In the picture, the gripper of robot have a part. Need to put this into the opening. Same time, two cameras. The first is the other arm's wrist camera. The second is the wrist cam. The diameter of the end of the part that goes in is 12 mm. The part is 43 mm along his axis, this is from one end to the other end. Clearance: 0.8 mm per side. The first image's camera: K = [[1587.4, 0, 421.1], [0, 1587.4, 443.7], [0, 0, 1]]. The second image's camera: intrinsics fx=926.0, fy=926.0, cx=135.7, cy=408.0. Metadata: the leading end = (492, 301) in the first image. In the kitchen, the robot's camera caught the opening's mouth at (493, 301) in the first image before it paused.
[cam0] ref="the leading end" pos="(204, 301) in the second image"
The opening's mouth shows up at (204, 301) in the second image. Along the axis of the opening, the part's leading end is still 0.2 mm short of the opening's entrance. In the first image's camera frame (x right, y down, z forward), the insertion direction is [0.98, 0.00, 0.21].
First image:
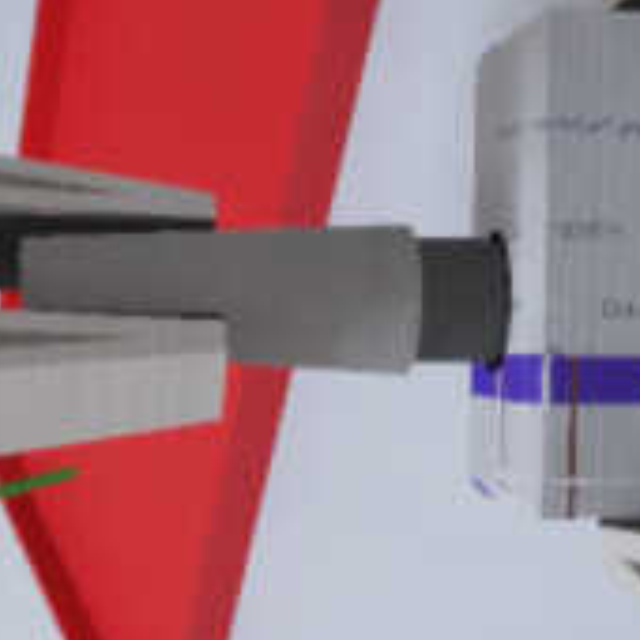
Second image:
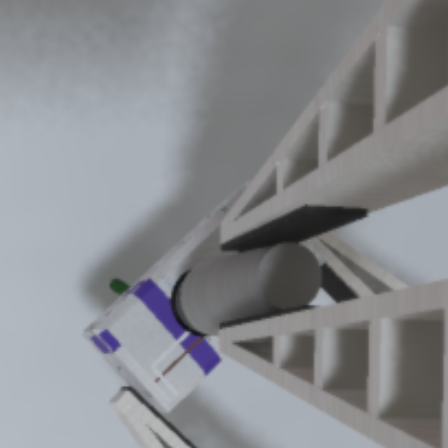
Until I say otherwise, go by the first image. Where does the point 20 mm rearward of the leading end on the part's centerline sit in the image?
(283, 297)
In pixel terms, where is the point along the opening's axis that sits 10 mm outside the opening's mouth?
(390, 299)
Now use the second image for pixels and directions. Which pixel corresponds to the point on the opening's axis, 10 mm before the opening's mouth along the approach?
(220, 296)
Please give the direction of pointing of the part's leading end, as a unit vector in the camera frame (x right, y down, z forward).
[-0.22, -0.03, 0.98]
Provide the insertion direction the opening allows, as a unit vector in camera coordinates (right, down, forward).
[-0.22, -0.03, 0.98]
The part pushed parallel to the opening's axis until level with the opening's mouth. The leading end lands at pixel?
(204, 301)
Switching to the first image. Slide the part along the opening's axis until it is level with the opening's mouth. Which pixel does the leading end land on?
(493, 301)
